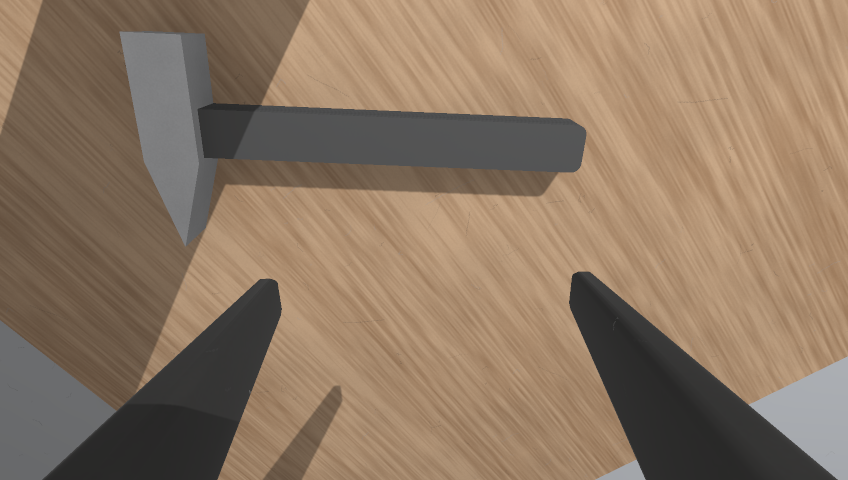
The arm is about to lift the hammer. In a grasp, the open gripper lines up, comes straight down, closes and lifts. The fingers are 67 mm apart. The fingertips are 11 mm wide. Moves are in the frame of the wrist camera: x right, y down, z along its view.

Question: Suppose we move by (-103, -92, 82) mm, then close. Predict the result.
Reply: It's held firmly, and lifts cleanly.

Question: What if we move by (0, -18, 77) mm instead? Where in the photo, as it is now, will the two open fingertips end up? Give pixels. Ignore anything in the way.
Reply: (338, 225) and (511, 222)

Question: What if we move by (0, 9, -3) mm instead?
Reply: (275, 338) and (575, 331)

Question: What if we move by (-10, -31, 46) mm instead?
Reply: (289, 183) and (496, 178)

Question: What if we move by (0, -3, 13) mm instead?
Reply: (294, 279) and (555, 273)

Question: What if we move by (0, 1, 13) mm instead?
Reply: (294, 294) and (555, 288)

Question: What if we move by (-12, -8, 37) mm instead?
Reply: (275, 257) and (493, 252)

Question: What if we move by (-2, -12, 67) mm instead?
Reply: (328, 243) and (511, 238)
